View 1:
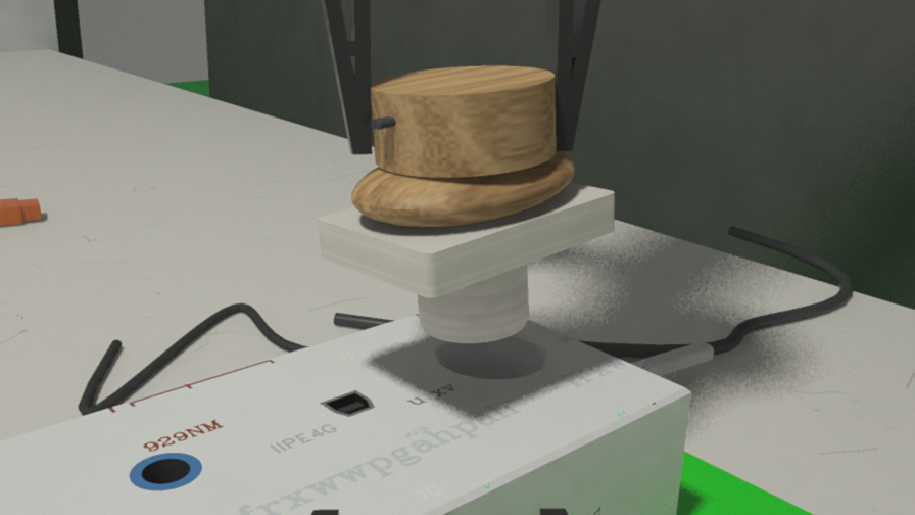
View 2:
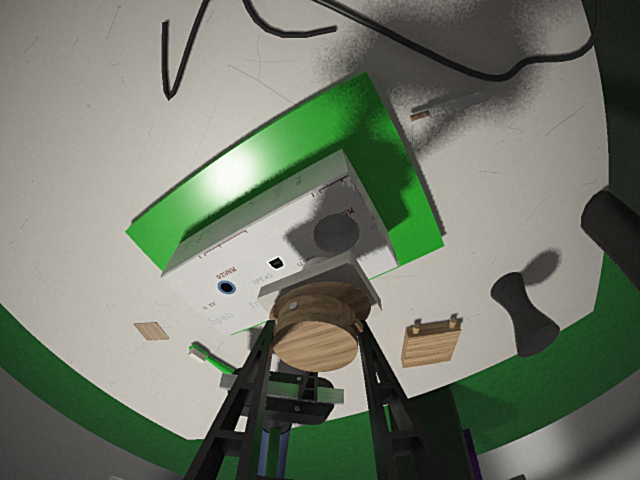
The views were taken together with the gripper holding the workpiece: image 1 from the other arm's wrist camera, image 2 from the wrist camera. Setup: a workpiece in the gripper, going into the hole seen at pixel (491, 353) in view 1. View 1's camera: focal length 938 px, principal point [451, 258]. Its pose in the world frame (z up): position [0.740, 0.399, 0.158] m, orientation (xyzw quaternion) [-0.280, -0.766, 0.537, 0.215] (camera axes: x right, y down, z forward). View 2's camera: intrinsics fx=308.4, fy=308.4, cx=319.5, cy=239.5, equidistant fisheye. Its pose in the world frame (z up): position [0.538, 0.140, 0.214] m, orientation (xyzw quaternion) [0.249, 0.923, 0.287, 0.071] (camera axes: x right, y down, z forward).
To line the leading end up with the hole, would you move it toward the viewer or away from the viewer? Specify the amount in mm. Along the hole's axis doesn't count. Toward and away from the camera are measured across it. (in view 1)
Away, 19 mm
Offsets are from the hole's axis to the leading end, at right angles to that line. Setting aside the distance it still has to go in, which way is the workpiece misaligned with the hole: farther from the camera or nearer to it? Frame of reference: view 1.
Nearer
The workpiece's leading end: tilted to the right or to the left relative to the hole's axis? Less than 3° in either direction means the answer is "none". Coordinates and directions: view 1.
Right
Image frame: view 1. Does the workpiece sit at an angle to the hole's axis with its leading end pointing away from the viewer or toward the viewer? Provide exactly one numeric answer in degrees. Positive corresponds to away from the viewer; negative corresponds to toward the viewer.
0
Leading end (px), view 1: [474, 321]
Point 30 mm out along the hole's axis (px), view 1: [496, 245]
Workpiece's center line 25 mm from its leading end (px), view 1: [469, 222]
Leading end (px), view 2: [322, 273]
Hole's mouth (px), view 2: [336, 234]
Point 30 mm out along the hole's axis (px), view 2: [339, 264]
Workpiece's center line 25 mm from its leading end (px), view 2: [319, 301]
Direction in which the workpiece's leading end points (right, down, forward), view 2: [0.07, -0.54, 0.84]
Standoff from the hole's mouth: 17 mm
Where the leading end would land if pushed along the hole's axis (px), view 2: [322, 256]
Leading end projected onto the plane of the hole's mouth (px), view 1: [471, 384]
